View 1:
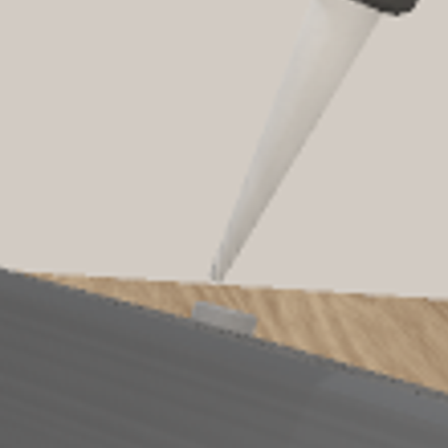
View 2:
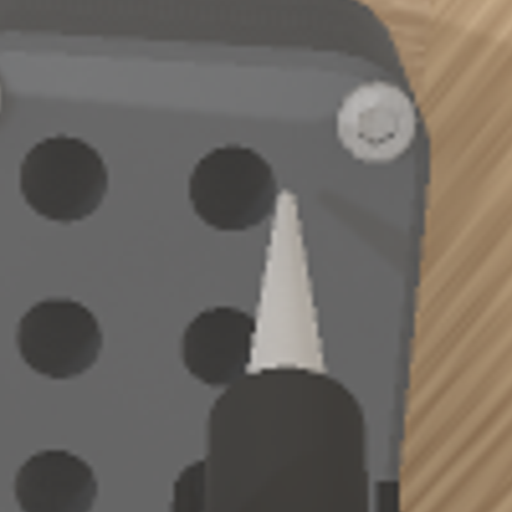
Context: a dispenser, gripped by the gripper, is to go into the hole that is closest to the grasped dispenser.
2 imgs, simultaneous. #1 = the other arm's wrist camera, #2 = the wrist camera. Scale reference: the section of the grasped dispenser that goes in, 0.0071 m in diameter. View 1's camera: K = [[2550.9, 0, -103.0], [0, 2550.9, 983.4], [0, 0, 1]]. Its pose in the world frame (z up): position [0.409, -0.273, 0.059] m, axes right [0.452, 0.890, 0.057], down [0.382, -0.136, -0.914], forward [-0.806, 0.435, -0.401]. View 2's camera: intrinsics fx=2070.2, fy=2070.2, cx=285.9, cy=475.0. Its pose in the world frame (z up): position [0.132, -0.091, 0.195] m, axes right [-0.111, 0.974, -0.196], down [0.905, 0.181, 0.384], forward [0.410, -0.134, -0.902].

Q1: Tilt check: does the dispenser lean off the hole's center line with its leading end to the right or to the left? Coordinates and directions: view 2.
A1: right

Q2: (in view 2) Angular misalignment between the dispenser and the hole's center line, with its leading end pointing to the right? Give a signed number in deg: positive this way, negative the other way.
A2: 3

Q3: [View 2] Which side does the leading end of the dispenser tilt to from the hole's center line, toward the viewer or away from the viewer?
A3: toward

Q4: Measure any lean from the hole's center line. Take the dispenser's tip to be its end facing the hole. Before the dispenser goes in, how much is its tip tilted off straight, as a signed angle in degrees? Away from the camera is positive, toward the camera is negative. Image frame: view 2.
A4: -17°
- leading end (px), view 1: [214, 279]
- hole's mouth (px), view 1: [171, 314]
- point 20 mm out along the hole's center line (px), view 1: [228, 115]
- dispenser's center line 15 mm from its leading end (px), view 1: [280, 142]
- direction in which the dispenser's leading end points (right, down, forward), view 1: [-0.38, 0.77, 0.51]
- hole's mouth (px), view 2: [232, 189]
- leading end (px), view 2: [286, 199]
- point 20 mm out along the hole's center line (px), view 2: [235, 258]
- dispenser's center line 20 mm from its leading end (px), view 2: [286, 337]
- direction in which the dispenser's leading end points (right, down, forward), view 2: [0.00, -0.66, 0.75]
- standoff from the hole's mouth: 0.004 m
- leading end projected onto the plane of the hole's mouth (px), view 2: [284, 185]
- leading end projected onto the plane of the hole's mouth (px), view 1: [202, 323]
